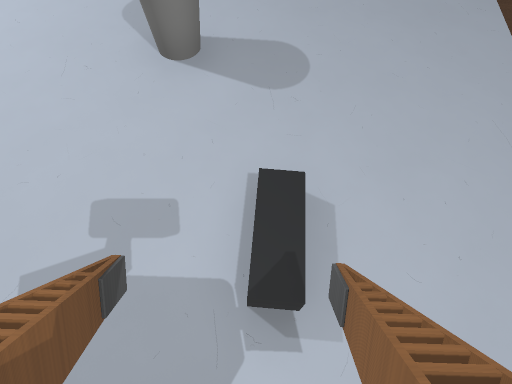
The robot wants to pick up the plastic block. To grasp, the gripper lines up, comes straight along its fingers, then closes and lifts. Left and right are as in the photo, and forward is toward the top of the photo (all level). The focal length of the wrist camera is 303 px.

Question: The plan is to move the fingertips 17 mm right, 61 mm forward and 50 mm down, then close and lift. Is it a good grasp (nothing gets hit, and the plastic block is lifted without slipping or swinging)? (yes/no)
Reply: yes

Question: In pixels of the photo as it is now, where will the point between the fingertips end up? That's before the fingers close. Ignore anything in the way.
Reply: [259, 209]
